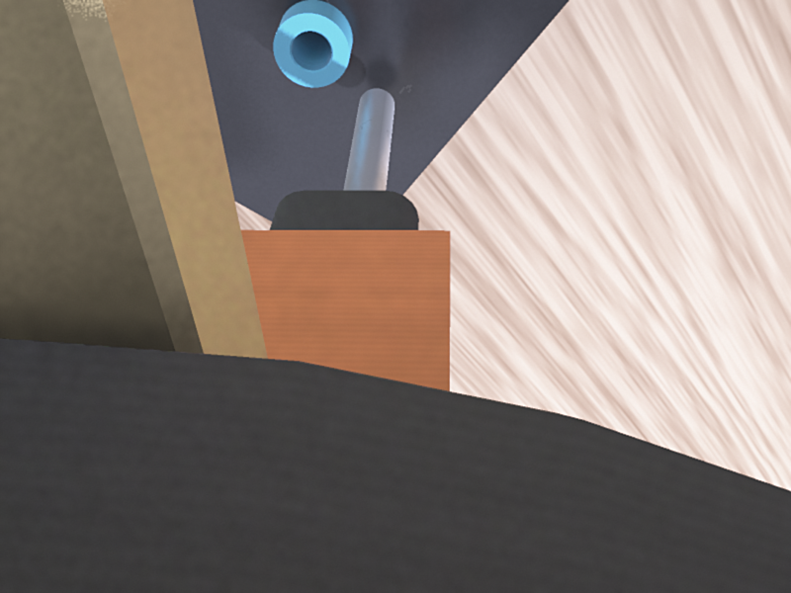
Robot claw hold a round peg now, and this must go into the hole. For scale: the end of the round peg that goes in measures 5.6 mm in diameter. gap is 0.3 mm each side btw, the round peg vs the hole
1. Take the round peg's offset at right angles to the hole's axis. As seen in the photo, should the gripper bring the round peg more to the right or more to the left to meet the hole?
It should bring it more to the left.
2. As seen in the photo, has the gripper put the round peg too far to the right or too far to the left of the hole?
It has put it too far to the right.
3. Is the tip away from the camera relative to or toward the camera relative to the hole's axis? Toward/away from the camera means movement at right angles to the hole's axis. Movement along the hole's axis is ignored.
away
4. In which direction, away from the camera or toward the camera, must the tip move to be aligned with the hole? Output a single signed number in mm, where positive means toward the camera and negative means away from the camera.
6
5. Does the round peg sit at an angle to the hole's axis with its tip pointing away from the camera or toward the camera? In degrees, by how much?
toward, 1 degree
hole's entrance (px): (311, 51)
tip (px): (377, 104)
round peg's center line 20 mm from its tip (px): (367, 174)
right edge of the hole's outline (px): (331, 56)
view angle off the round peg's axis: 28 degrees
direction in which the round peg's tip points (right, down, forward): [0.05, -0.68, 0.73]
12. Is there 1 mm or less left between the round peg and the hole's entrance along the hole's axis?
yes
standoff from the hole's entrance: 0 mm
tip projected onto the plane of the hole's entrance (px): (377, 104)
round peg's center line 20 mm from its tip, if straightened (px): (368, 172)
